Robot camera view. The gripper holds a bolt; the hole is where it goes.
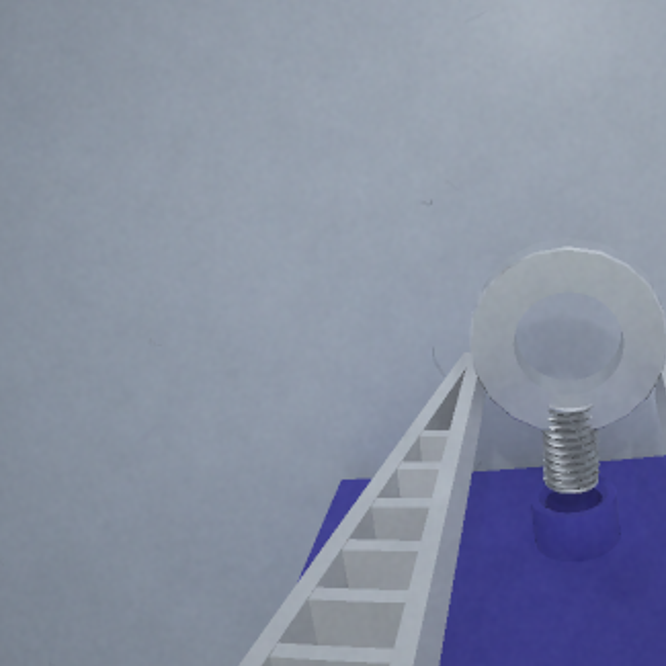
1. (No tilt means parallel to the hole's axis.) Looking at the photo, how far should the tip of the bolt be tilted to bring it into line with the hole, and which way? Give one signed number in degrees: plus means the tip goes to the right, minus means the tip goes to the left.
4°
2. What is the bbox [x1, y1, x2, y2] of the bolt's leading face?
[544, 468, 598, 494]
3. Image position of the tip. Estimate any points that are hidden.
(571, 481)
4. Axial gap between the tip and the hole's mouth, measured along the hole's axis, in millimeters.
3 mm
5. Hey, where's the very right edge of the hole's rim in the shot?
(601, 491)
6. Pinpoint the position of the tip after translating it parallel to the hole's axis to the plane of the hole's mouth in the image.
(573, 499)
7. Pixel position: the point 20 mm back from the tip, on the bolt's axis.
(568, 349)
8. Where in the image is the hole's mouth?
(573, 494)
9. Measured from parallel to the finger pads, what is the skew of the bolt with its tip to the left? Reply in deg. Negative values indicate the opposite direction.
0
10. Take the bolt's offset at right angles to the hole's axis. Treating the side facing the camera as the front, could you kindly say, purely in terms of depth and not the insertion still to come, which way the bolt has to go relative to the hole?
Toward the back
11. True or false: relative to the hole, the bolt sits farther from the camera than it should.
False
